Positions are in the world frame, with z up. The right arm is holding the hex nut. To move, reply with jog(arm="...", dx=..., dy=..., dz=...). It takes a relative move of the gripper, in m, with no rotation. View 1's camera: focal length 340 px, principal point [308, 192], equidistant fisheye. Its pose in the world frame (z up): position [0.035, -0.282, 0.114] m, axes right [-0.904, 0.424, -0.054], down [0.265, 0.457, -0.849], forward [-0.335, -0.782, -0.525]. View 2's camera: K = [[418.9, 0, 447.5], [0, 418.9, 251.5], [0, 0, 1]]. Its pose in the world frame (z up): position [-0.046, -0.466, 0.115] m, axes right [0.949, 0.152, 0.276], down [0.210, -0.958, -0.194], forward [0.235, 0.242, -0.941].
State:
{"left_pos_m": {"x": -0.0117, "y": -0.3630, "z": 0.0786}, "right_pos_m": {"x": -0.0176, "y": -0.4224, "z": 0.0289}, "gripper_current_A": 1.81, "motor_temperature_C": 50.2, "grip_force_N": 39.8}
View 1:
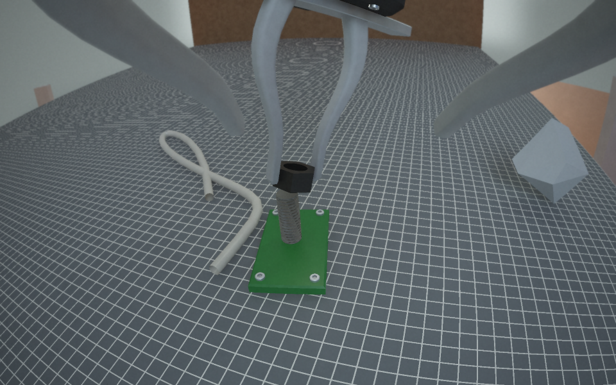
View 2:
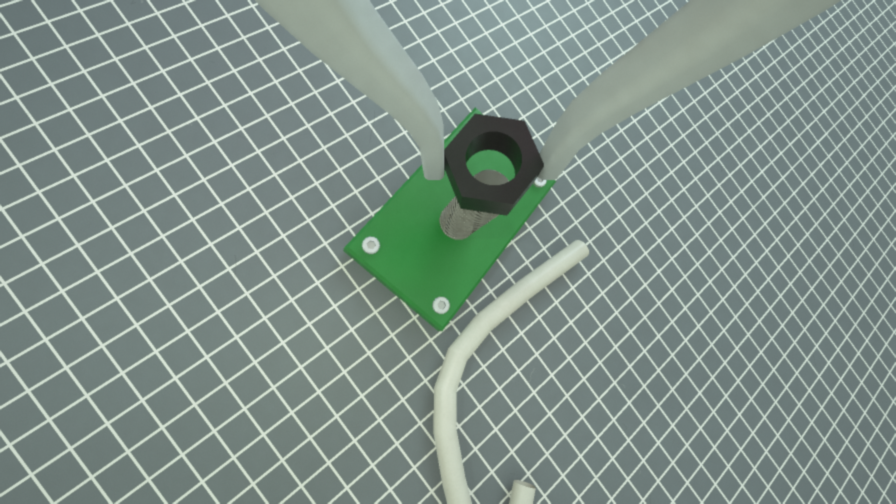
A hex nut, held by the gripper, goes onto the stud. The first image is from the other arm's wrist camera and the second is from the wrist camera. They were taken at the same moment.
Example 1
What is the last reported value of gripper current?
1.81 A

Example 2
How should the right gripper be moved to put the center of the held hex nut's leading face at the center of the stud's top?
jog(arm="right", dx=0.0029, dy=-0.0019, dz=-0.0045)
